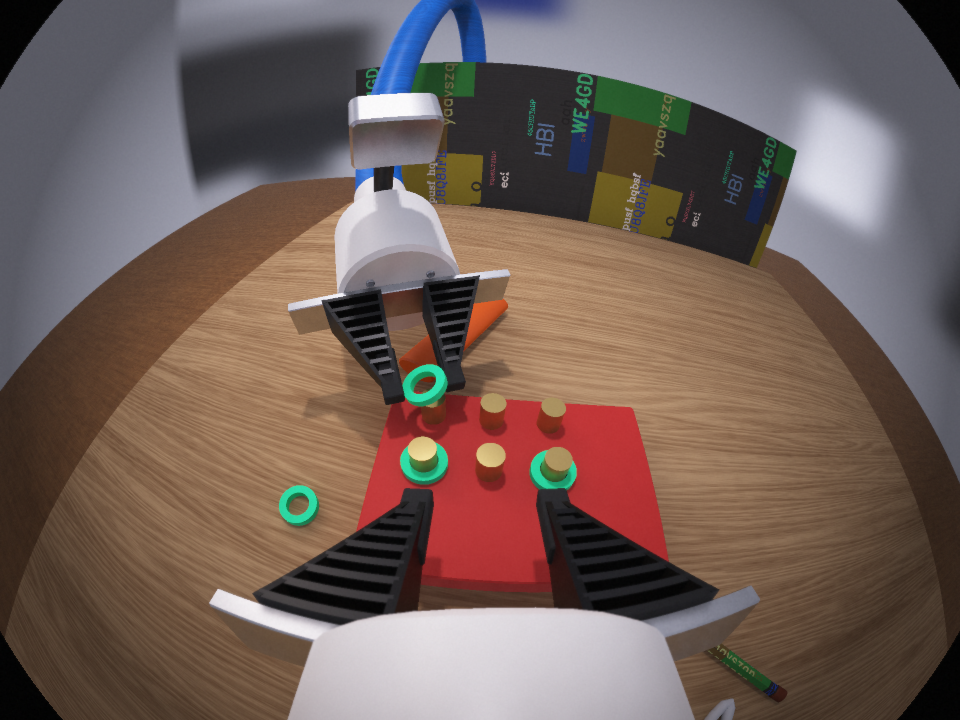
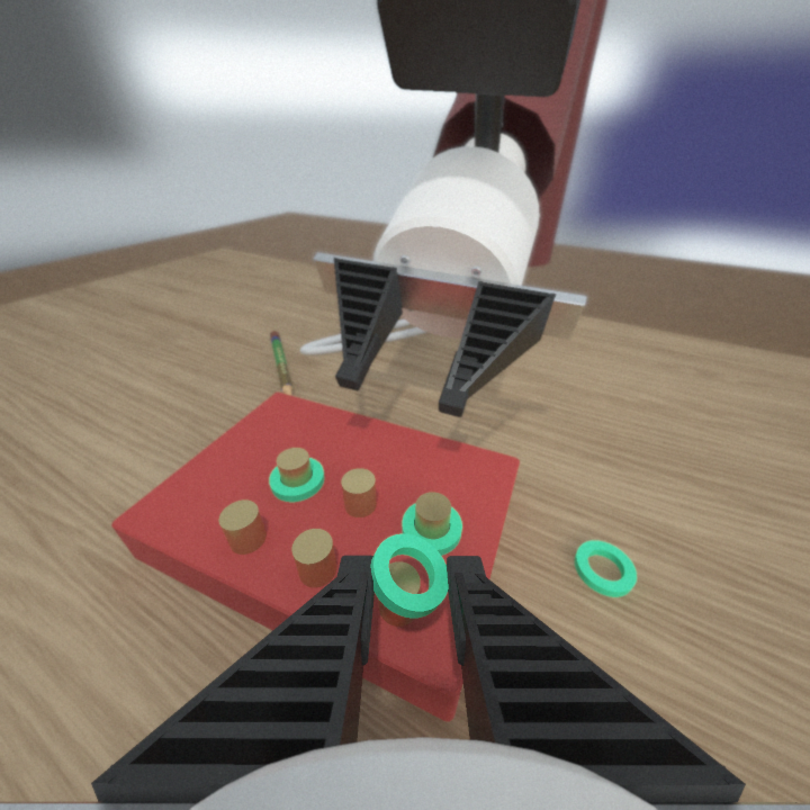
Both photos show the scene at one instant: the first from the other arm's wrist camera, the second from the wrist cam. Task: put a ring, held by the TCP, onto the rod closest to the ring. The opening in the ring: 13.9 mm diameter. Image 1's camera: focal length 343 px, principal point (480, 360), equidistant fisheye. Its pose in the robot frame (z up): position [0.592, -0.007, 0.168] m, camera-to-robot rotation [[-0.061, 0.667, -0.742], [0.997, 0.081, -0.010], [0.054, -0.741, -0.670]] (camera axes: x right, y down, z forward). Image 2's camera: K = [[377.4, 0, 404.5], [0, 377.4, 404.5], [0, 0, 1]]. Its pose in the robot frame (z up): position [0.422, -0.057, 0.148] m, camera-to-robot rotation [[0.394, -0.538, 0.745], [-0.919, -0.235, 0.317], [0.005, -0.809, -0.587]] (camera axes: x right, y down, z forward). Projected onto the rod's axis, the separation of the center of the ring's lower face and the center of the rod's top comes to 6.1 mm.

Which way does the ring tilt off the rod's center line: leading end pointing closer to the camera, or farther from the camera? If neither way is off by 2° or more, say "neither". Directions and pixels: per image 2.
neither

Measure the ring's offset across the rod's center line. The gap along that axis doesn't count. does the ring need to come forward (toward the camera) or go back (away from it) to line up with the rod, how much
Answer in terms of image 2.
back, 2.0 mm

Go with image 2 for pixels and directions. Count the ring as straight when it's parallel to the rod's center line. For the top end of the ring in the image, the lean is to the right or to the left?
right

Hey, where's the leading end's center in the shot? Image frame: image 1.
(426, 387)

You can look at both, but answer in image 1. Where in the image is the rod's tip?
(432, 397)

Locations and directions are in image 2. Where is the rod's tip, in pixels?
(398, 581)

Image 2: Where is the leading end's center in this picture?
(407, 577)

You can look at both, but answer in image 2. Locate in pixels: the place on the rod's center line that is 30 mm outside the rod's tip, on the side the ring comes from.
(398, 519)

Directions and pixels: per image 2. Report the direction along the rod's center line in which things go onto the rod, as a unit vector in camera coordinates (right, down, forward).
[0.00, 0.81, 0.59]

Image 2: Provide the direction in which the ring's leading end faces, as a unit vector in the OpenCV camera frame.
[-0.34, 0.76, 0.55]

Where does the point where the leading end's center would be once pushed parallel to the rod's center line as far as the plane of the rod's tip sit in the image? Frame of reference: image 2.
(406, 588)

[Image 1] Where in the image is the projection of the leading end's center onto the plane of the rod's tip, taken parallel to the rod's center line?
(427, 395)

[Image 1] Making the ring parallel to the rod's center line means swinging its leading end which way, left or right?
left

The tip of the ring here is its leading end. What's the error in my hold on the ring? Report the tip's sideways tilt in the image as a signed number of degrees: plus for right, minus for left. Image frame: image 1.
19°
